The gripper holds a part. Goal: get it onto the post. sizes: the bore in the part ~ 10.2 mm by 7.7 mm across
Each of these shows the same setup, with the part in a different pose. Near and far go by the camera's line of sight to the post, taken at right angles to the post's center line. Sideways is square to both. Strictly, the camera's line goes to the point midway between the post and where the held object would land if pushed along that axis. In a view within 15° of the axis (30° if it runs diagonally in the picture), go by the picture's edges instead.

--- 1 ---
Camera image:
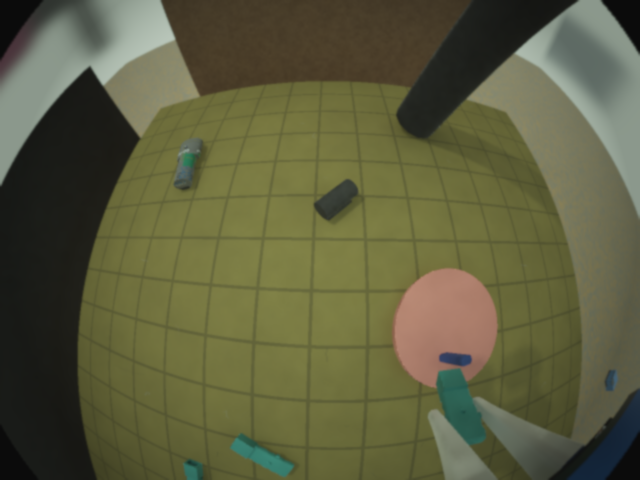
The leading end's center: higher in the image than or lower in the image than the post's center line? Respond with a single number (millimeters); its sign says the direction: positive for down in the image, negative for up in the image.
12.0
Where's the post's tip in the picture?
[466, 360]
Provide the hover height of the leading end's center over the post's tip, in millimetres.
8.4

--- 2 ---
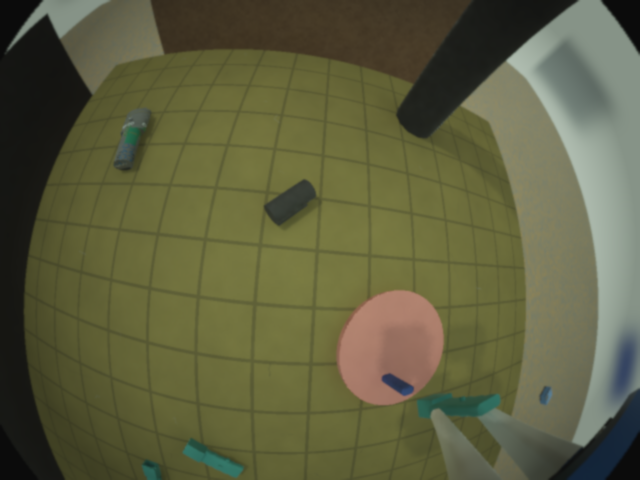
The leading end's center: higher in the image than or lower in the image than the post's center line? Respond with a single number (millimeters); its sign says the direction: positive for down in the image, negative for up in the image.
1.7
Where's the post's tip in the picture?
[408, 391]
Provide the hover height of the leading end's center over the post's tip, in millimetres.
24.2

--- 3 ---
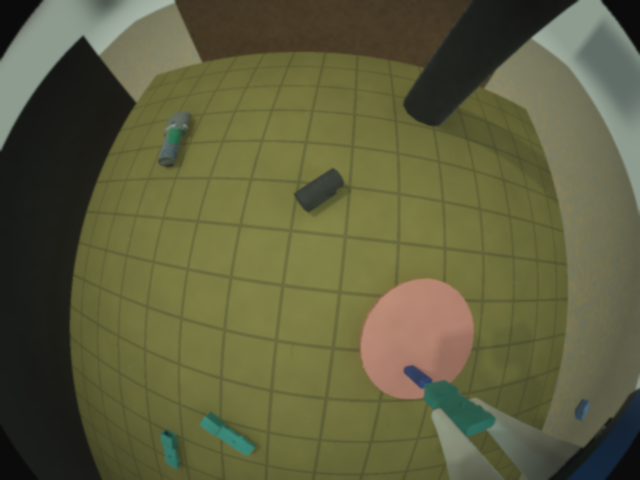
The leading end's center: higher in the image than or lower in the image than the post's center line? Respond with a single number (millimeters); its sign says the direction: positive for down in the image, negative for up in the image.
0.0
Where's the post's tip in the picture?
[426, 383]
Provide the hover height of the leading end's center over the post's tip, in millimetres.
11.6
